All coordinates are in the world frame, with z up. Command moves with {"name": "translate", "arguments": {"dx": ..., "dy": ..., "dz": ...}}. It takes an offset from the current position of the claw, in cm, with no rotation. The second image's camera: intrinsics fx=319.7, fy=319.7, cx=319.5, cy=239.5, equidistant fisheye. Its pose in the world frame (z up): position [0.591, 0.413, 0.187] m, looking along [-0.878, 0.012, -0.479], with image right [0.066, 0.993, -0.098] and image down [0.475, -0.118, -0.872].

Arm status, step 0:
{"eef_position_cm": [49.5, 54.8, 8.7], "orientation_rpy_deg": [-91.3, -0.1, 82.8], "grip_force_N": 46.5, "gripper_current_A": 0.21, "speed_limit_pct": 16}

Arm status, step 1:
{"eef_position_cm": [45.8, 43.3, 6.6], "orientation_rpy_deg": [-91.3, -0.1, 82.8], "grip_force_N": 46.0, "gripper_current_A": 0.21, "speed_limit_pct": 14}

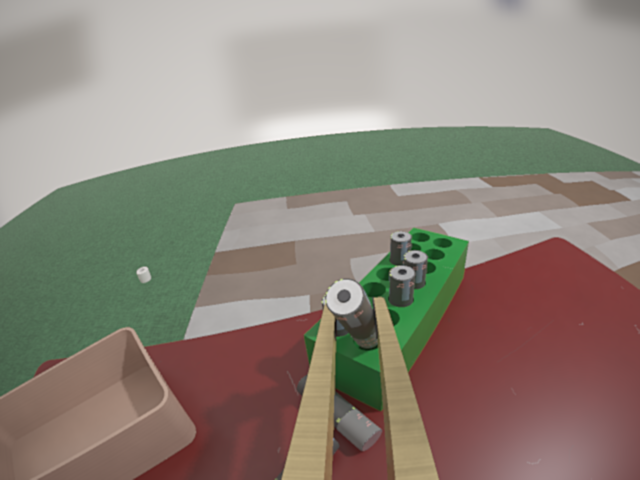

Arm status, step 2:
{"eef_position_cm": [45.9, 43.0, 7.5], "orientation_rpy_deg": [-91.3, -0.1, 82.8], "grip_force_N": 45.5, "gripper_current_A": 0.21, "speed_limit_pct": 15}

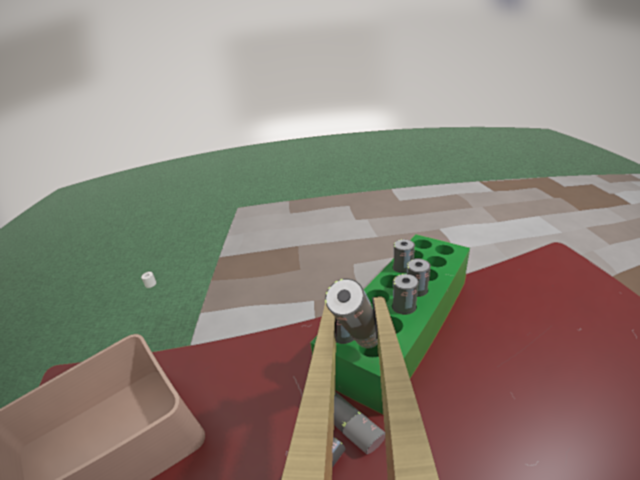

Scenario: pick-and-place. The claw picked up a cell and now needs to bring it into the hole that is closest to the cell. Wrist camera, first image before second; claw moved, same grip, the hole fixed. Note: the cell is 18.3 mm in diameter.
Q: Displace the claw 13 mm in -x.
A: {"name": "translate", "arguments": {"dx": -1.3, "dy": 0.0, "dz": 0.0}}
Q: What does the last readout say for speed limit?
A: 15%
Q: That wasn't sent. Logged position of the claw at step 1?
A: [45.8, 43.3, 6.6]
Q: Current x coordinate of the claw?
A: 45.9 cm
